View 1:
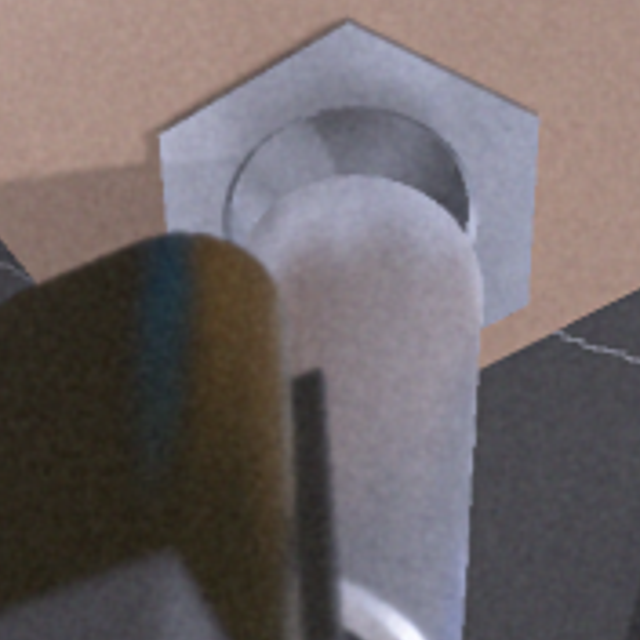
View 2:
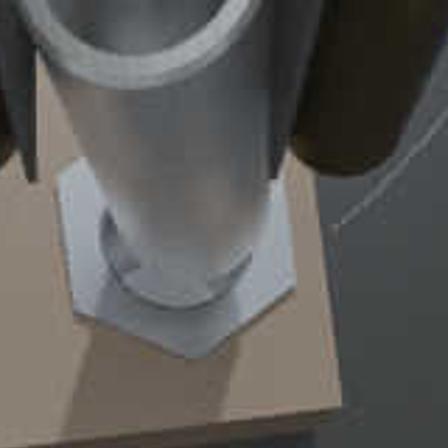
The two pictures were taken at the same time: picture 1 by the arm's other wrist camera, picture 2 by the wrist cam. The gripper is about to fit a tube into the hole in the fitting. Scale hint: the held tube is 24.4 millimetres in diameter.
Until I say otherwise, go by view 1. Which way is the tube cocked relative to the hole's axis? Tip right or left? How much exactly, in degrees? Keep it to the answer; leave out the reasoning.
Right, 7.5°

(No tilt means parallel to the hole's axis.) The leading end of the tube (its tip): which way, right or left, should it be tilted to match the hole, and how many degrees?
Left, 7.5°
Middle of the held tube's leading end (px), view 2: (192, 202)
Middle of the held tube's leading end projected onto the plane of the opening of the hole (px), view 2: (183, 232)
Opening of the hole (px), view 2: (177, 230)
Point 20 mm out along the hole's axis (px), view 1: (361, 328)
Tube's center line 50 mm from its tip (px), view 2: (159, 45)
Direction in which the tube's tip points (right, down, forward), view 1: [0.14, -0.48, 0.87]
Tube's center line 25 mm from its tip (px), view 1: (332, 409)
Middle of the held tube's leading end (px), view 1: (357, 293)
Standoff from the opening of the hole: 12 mm
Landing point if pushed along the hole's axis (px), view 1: (350, 232)
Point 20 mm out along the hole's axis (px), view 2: (191, 177)

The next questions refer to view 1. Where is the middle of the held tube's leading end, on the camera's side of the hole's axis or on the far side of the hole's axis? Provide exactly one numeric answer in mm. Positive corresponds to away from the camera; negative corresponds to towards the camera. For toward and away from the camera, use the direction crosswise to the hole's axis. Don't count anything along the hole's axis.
1

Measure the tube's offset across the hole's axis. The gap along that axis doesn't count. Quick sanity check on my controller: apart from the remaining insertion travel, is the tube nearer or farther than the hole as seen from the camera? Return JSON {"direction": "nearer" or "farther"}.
{"direction": "farther"}
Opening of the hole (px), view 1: (349, 223)

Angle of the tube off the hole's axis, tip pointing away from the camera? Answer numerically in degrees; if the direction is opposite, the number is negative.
9.1

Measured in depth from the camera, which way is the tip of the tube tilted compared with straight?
Away from the camera
